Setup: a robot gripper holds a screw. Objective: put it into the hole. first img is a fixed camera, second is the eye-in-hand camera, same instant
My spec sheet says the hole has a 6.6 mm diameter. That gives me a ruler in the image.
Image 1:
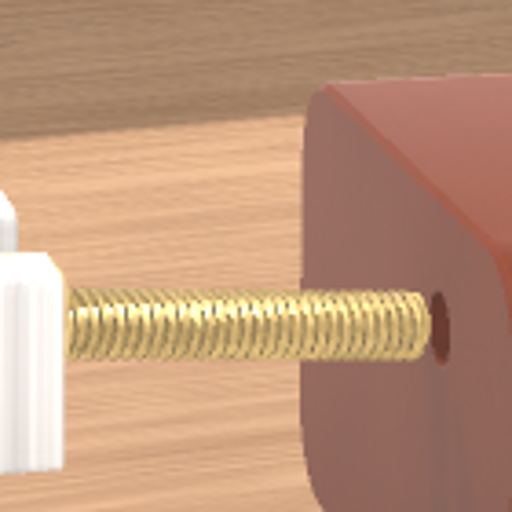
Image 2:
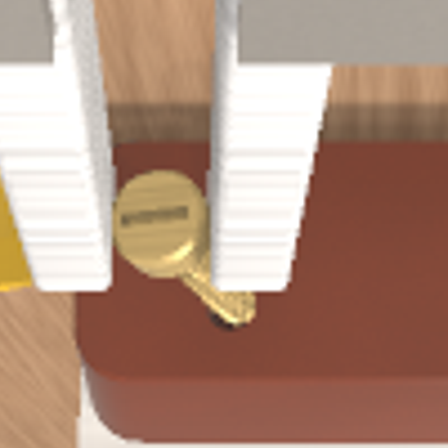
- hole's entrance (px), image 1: [439, 328]
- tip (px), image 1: [413, 325]
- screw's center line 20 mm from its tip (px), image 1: [209, 324]
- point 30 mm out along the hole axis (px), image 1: [92, 351]
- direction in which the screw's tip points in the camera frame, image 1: [0.83, 0.08, 0.55]
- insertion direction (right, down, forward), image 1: [0.96, -0.02, 0.29]
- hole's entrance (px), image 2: [229, 310]
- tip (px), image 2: [237, 305]
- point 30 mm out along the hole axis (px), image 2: [238, 214]
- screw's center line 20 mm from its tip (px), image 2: [202, 267]
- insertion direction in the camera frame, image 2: [0.00, 0.37, 0.93]
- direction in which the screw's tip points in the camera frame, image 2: [0.27, 0.21, 0.94]
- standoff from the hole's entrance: 2 mm
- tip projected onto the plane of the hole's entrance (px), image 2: [236, 310]
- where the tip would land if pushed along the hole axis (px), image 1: [436, 324]
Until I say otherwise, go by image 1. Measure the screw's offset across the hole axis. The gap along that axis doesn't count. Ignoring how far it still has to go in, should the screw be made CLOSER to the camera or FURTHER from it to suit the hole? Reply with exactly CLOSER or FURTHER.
CLOSER
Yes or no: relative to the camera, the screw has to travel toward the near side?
Yes
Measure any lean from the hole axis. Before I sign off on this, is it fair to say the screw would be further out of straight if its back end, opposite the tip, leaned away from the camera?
No
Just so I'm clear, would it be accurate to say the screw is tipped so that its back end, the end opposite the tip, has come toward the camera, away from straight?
Yes
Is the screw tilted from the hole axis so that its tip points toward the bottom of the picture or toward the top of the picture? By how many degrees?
4 degrees down
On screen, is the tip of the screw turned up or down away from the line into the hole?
down
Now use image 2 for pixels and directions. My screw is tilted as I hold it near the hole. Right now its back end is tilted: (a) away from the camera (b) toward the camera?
b
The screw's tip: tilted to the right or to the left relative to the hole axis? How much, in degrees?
15 degrees right
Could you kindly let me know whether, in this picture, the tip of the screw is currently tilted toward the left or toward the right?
The tip is tilted toward the right.
